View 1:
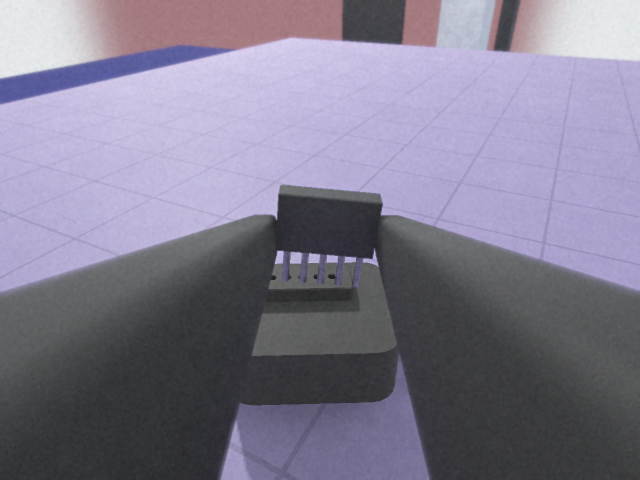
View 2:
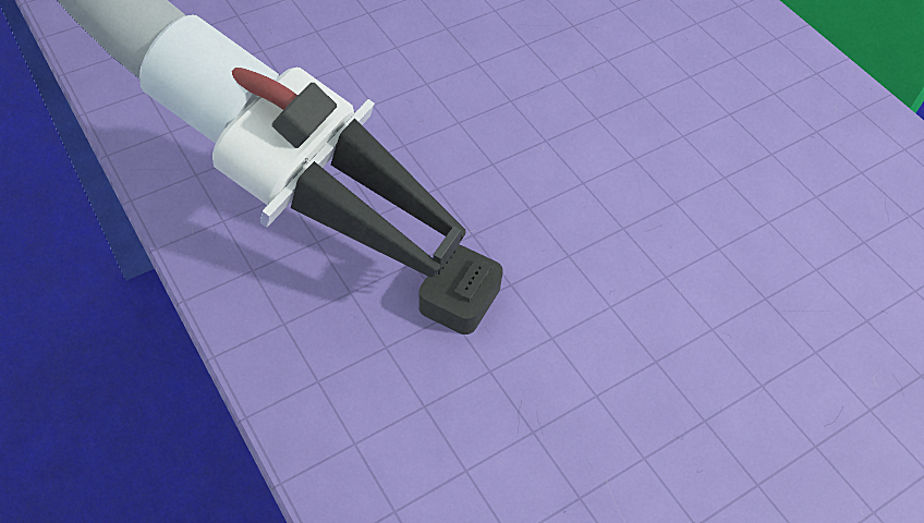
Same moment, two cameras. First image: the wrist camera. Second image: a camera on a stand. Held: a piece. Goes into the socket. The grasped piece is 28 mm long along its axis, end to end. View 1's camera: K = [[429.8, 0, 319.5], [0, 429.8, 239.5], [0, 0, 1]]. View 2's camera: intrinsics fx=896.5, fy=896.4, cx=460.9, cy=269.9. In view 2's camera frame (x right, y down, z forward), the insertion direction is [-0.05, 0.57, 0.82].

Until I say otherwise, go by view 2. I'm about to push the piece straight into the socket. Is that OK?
Not yet. Swing the piece's upper end 5.9 degrees away from the camera, pivoting on its leading end. Roll it 2.3 degrees counterclockwise, as seen from its upper end. Shift the piece 20 mm right and 2 mm toward the camera. Then slide it straight in.
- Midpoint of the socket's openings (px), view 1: (302, 276)
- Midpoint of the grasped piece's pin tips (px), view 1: (320, 282)
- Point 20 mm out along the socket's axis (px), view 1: (300, 226)
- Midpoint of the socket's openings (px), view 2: (473, 277)
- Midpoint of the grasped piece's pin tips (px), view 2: (446, 262)
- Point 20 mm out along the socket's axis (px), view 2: (474, 261)
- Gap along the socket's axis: 12 mm
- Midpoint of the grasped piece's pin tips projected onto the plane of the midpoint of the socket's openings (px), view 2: (445, 272)
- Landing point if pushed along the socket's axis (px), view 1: (320, 313)
